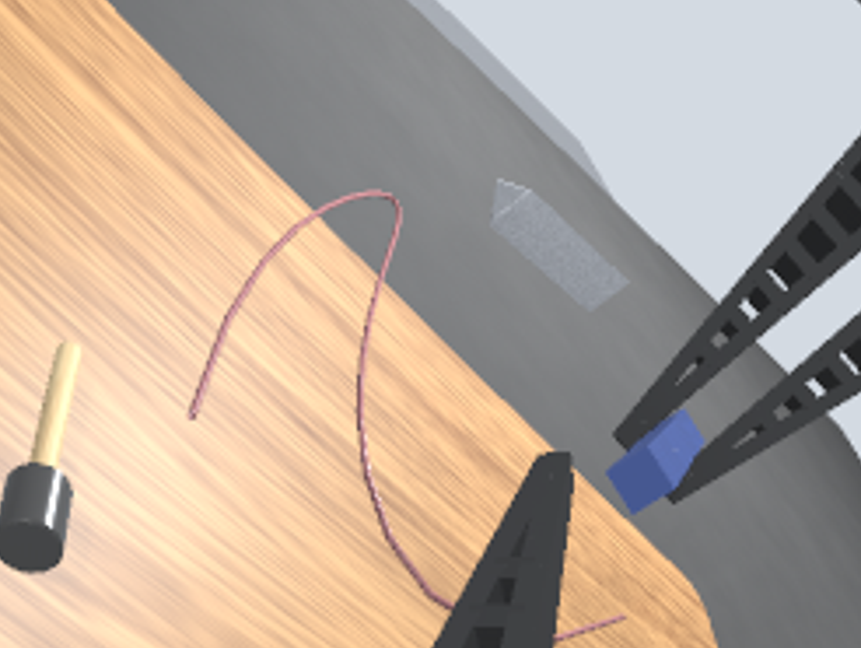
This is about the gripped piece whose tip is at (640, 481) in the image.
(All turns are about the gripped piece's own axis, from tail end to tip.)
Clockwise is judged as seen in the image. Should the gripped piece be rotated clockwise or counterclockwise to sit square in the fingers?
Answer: Counterclockwise
